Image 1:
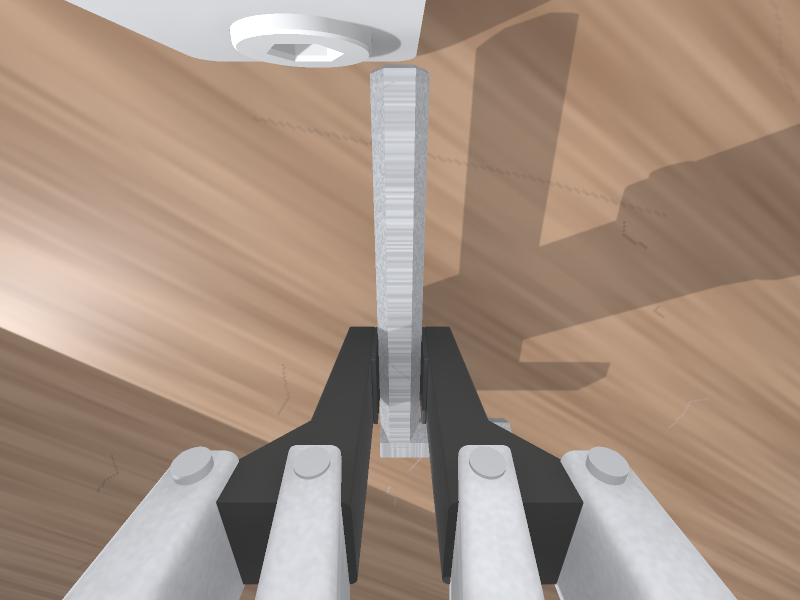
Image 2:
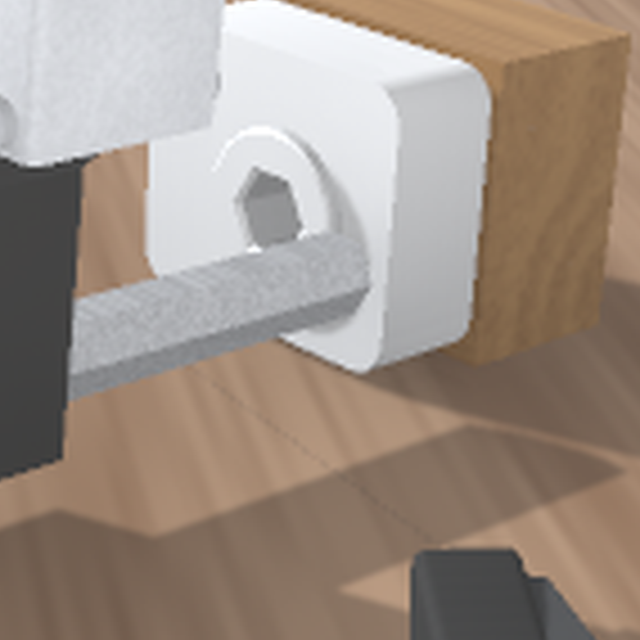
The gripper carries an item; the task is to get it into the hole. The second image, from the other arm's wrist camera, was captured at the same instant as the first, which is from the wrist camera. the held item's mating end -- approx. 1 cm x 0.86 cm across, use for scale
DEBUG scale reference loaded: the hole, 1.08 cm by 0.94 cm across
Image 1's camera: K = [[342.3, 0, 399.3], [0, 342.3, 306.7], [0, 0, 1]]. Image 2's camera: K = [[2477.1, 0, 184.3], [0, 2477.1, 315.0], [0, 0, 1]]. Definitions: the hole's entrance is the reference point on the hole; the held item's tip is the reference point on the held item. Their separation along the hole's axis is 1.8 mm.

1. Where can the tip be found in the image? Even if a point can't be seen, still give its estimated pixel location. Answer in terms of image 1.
[399, 69]
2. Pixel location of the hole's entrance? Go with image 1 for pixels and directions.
[305, 53]
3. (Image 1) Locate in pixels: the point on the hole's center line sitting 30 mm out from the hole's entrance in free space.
[322, 240]
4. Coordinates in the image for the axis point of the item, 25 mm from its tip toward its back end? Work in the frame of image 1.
[399, 222]
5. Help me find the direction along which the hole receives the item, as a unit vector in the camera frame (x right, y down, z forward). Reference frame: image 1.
[0.00, -0.91, -0.42]
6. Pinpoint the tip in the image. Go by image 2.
[345, 271]
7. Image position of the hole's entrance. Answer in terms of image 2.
[268, 216]
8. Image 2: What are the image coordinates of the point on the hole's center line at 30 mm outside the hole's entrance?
[71, 268]
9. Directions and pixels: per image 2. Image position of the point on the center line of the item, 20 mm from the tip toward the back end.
[215, 308]
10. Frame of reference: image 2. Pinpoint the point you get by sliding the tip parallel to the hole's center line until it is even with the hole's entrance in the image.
[356, 268]
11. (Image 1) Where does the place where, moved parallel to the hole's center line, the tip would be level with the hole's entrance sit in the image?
[399, 56]
